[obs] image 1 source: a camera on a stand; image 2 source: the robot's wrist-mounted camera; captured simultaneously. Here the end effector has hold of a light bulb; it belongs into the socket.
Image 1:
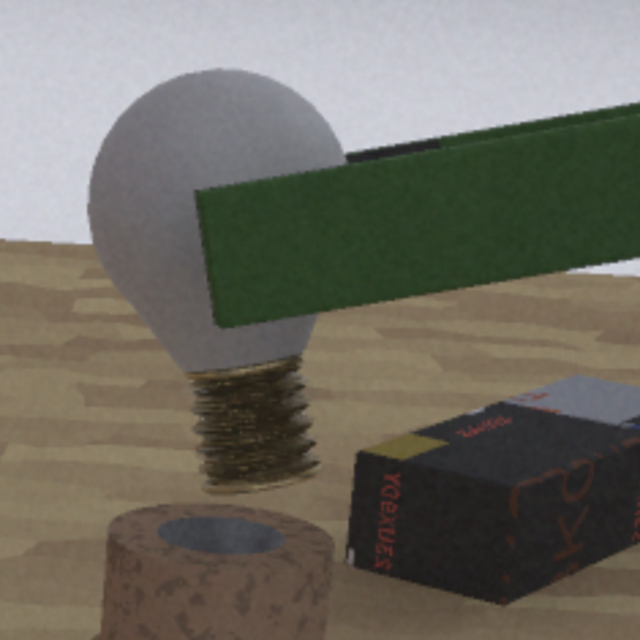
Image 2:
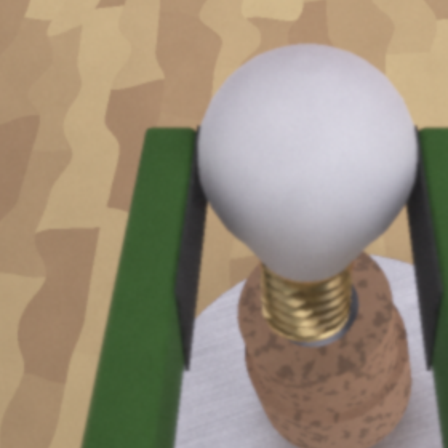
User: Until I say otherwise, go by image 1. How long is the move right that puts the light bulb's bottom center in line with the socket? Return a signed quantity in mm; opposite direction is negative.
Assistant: -5

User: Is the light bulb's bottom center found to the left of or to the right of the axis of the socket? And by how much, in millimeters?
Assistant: Right, 5 mm

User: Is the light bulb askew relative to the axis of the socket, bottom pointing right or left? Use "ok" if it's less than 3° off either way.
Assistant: Right

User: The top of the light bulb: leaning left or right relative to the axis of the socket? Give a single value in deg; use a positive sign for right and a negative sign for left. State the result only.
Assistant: -13

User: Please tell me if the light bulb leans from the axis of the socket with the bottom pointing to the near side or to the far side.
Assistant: Near side

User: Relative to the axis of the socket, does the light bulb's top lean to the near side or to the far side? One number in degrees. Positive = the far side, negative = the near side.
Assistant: +7
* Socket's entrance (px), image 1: (221, 535)
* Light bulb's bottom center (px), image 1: (261, 482)
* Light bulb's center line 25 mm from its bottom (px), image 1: (234, 300)
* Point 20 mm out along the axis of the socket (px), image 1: (233, 393)
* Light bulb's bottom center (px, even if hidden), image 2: (306, 309)
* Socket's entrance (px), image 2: (314, 305)
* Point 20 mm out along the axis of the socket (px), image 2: (299, 253)
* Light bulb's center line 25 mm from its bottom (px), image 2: (306, 212)
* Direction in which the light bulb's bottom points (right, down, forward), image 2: [0.00, 0.75, 0.66]
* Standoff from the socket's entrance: 8 mm
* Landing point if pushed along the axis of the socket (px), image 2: (311, 328)
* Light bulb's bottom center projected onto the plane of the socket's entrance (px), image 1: (256, 538)

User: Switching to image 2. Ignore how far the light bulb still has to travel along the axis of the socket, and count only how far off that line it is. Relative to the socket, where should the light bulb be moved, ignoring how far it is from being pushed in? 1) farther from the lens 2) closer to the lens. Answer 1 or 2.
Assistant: 1

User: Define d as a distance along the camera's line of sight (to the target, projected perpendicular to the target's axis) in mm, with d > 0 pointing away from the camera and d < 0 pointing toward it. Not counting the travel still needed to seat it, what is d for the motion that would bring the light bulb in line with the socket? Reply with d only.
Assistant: 5
